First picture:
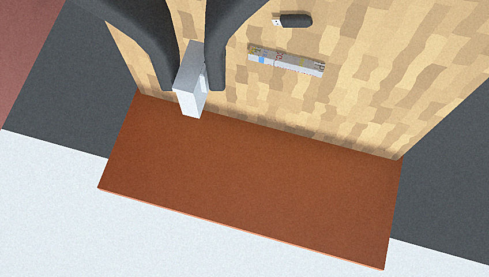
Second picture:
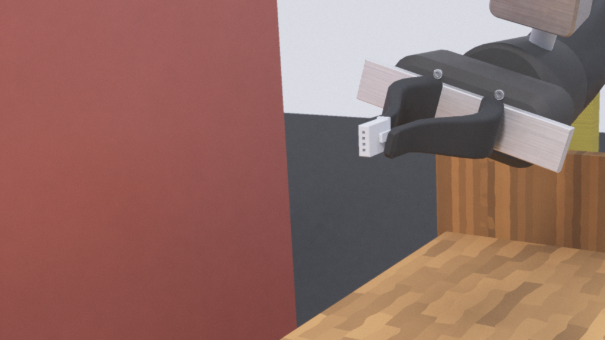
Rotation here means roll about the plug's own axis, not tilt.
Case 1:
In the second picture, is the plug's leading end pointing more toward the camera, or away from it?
Toward
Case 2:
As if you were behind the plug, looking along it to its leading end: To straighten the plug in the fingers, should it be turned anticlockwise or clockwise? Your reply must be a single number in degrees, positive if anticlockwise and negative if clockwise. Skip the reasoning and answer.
15
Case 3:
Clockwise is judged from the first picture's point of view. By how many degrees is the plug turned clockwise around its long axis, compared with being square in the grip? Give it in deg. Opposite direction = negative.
15
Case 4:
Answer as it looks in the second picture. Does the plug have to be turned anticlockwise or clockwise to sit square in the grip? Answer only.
Clockwise
